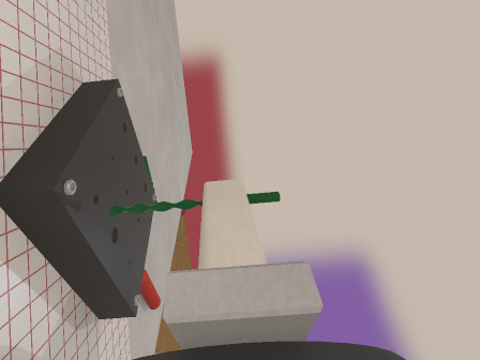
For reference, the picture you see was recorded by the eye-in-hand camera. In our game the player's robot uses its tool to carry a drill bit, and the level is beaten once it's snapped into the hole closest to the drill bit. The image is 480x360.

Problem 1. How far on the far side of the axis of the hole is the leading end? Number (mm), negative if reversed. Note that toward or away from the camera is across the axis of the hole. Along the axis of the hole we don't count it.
-3.3

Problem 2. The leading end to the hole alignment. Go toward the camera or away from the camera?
Away

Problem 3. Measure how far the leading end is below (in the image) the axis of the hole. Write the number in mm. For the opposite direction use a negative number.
4.8

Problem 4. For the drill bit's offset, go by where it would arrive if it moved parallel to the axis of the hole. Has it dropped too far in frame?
Yes

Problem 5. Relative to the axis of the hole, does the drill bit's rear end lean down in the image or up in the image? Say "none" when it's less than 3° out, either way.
none
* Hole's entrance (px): (96, 199)
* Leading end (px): (110, 211)
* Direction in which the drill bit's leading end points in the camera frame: [-0.99, 0.10, 0.03]
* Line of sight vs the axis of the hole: 65°
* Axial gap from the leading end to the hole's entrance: 7.3 mm
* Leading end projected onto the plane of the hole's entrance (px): (91, 212)
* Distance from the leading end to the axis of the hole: 5.8 mm
